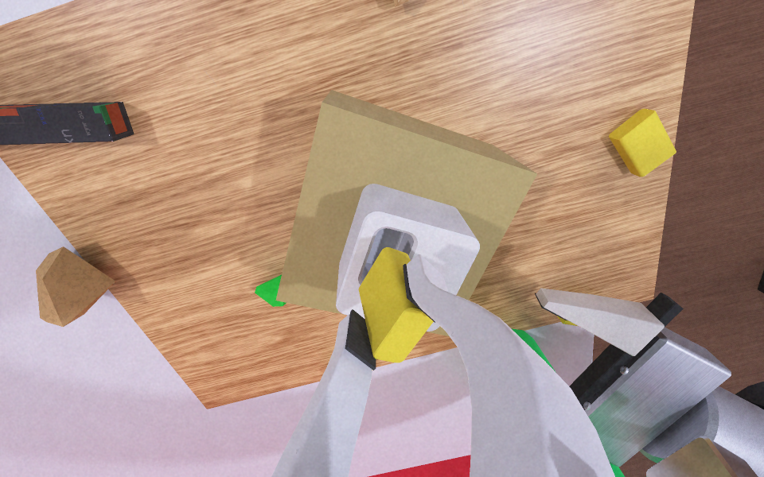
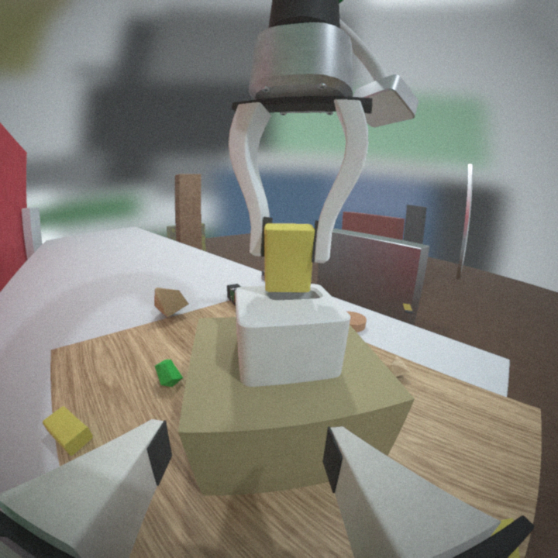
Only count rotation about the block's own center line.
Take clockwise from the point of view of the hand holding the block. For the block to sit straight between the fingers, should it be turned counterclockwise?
no

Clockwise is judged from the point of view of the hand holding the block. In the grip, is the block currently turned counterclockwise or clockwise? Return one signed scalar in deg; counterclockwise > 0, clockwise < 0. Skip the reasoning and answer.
+17

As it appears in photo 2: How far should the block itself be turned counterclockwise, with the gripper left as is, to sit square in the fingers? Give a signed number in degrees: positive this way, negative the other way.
-17
